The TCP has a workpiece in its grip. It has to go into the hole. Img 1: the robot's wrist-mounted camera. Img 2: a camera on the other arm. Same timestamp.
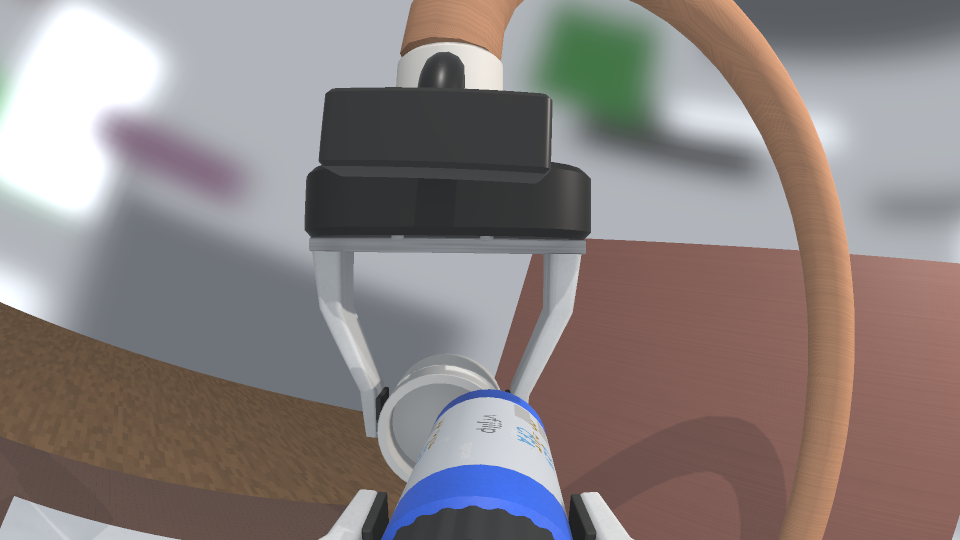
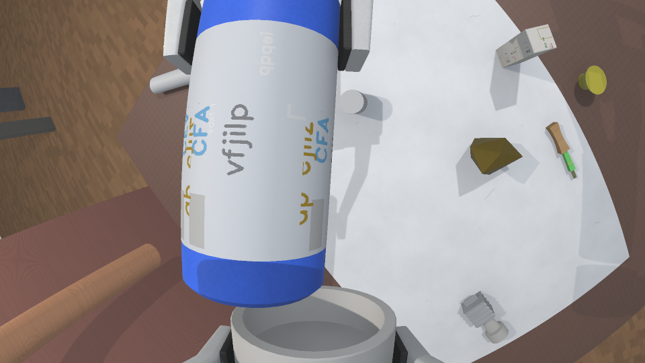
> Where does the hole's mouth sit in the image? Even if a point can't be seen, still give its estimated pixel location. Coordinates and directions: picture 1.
(441, 437)
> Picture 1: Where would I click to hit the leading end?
(488, 442)
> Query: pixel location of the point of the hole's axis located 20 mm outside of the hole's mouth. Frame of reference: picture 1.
(437, 456)
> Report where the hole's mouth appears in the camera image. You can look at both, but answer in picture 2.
(313, 313)
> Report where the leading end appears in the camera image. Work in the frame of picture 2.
(253, 279)
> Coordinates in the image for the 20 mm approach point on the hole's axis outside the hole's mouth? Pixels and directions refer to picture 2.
(313, 256)
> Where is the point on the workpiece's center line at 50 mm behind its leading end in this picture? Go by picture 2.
(260, 114)
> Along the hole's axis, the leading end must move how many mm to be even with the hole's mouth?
12.8 mm
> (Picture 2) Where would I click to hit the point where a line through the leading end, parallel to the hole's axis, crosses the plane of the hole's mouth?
(255, 316)
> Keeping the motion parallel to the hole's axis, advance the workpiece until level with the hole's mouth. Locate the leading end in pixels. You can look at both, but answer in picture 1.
(487, 430)
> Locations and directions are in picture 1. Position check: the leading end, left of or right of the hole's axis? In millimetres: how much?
Right, 18.4 mm
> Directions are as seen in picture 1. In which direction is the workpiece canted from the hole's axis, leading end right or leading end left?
Right
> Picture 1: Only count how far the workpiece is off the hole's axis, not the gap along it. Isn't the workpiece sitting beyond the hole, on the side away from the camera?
No
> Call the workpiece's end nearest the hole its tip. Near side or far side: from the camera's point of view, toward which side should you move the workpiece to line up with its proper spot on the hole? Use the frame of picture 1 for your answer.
Far side
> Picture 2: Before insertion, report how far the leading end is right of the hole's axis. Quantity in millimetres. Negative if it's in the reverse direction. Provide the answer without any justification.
-18.9
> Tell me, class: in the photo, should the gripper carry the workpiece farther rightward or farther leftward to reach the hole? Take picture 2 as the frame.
It should carry it farther rightward.
